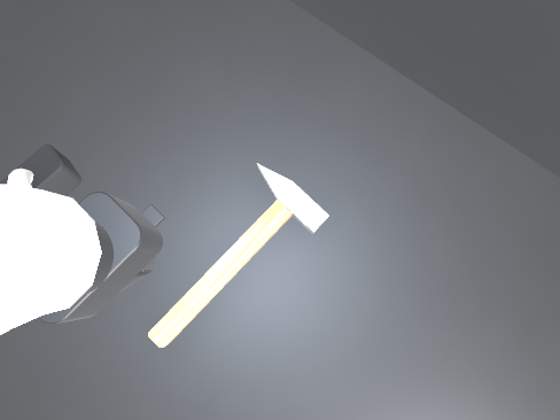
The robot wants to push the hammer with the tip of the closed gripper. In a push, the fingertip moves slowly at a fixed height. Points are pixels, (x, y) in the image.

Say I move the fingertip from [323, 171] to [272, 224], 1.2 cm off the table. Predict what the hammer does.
It slides along with almost no turn.
